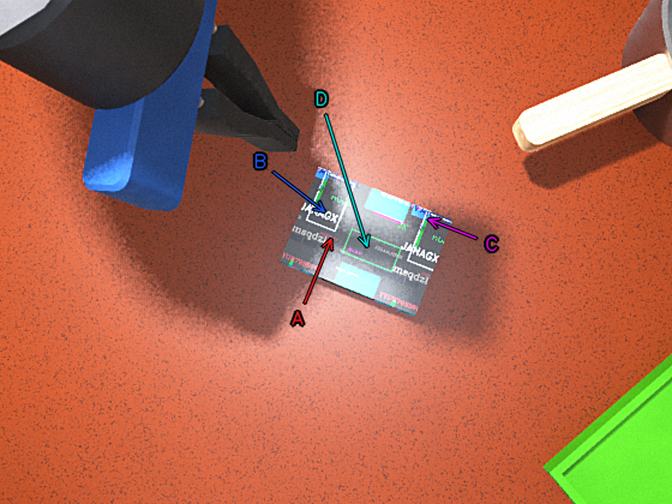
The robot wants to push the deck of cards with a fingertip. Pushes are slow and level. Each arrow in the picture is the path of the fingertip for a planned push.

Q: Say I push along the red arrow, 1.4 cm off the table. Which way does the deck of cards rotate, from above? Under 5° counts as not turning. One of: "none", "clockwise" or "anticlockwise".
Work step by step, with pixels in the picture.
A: The push goes from (304, 302) to (330, 239).
In the picture, it goes mostly up.
The center of mass is at (366, 242).
The push's line passes left of the center of mass.
Pushing up, left of the center of mass, turns it clockwise.
Answer: clockwise
